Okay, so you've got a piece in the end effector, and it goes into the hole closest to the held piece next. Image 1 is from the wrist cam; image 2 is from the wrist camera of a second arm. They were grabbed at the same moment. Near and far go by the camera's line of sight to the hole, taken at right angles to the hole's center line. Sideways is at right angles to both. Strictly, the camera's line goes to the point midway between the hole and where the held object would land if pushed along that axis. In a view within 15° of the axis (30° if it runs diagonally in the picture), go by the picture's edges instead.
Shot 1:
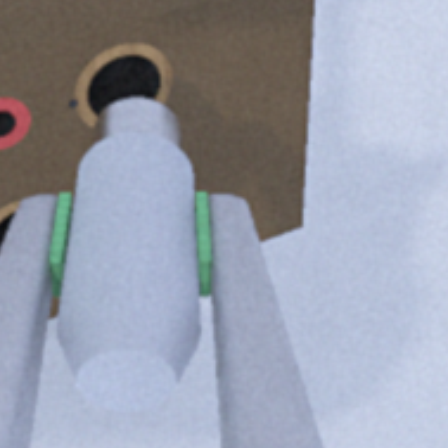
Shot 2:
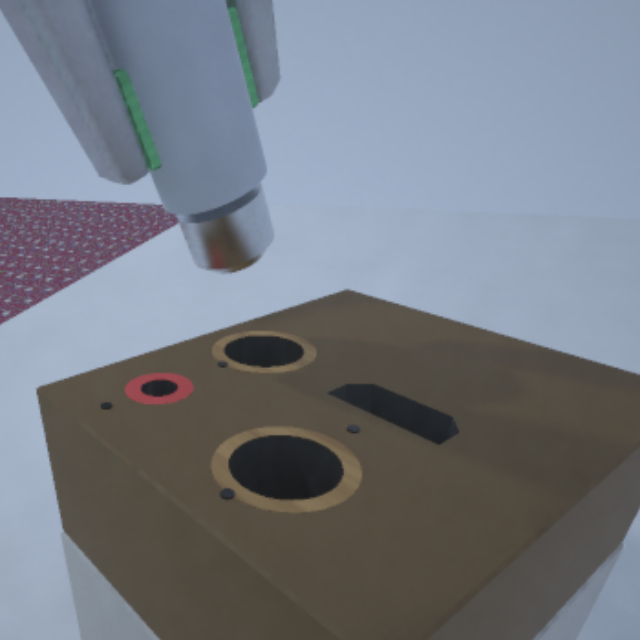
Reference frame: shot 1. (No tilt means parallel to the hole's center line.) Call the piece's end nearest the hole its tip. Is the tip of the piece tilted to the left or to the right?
The tip is tilted to the right.
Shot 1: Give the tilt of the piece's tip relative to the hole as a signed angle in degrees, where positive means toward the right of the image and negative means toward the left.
+20°
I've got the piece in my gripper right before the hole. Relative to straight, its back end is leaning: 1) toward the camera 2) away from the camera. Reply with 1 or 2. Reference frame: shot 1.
1
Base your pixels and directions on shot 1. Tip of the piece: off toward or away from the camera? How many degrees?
Away, 10°
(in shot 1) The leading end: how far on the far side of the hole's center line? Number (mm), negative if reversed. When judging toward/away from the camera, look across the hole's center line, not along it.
-5.9
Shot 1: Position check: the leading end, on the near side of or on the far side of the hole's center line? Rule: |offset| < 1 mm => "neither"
Near side
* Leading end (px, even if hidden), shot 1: x=138, y=126
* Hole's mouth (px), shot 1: x=124, y=88
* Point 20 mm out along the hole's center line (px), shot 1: x=160, y=146
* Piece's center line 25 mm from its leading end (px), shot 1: x=133, y=225
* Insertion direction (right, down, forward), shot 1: [-0.37, -0.48, 0.79]
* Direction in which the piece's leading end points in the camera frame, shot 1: [0.00, -0.51, 0.86]
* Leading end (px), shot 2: x=236, y=257
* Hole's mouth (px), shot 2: x=263, y=350
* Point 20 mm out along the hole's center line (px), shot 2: x=268, y=251
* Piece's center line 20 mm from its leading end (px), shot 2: x=202, y=151
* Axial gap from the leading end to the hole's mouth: 18.5 mm
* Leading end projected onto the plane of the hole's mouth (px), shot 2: x=235, y=347
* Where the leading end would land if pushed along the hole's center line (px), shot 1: x=106, y=73
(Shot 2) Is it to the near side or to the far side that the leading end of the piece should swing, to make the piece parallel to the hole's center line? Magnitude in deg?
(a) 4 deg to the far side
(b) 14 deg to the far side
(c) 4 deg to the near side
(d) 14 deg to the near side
d
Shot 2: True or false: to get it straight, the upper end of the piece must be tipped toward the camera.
False
